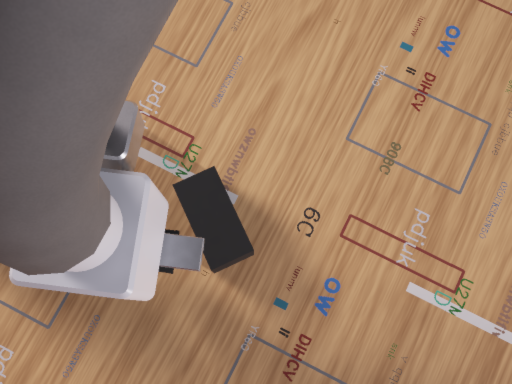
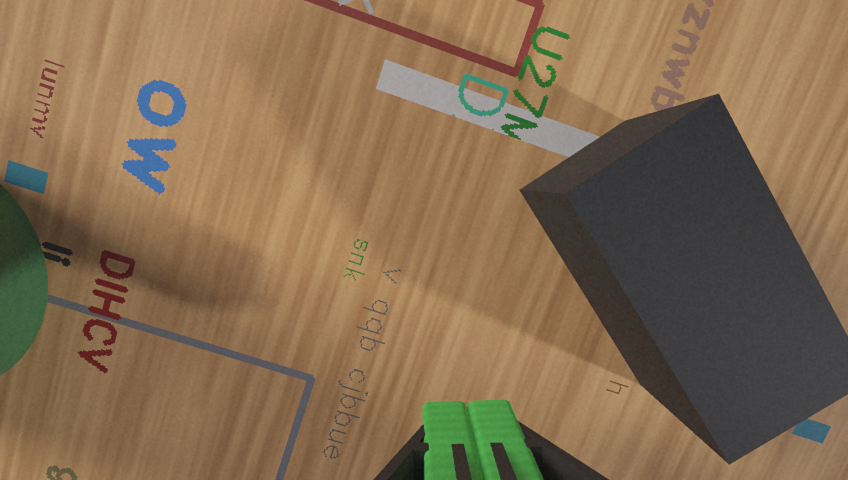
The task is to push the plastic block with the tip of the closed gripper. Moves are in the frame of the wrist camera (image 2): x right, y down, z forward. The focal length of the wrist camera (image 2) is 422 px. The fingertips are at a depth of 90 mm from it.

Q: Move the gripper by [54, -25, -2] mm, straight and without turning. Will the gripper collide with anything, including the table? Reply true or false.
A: true

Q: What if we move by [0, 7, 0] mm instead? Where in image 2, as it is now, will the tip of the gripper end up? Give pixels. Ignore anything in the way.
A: [466, 466]

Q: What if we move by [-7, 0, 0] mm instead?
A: [435, 432]
